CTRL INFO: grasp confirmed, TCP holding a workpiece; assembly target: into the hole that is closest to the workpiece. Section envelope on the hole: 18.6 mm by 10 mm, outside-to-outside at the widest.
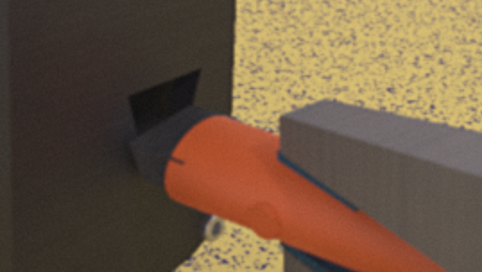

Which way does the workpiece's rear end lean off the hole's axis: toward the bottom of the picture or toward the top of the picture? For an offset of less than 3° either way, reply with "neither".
neither
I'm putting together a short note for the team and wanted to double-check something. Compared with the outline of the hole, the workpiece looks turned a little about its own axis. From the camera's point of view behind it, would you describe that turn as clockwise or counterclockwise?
Counterclockwise
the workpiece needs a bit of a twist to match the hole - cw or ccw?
cw
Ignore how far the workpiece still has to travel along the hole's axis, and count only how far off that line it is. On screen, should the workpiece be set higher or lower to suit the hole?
higher
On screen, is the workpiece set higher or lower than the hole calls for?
lower
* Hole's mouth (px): (165, 107)
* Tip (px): (161, 143)
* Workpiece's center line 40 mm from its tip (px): (349, 211)
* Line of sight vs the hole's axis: 51°
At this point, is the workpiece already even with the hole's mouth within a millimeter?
Yes
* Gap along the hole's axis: 0.4 mm
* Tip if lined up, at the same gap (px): (167, 108)
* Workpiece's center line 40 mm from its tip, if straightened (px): (344, 214)
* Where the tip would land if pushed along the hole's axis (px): (159, 142)
